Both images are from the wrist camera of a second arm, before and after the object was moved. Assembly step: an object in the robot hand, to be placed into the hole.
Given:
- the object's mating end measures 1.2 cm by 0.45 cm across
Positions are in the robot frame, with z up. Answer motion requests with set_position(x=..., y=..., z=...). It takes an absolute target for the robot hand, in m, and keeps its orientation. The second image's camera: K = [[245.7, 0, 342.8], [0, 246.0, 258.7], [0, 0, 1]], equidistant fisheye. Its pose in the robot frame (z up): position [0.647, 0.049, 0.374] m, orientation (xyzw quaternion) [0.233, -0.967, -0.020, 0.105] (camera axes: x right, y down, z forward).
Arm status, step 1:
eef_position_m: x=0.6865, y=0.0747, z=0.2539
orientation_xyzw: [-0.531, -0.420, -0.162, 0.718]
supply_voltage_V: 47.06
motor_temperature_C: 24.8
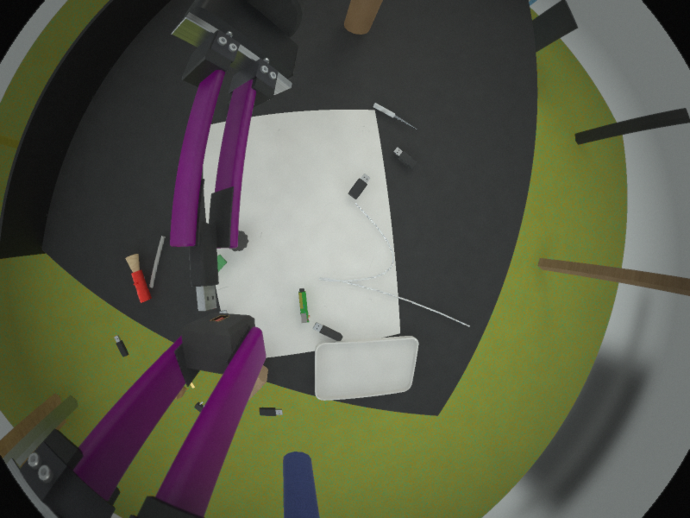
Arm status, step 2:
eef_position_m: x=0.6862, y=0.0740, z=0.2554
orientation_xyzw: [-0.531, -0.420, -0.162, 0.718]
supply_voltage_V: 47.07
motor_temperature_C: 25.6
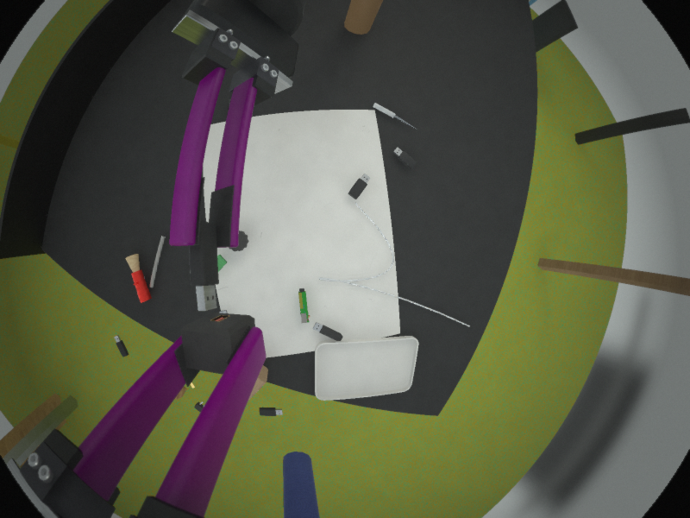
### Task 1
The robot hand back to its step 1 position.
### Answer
set_position(x=0.6865, y=0.0747, z=0.2539)
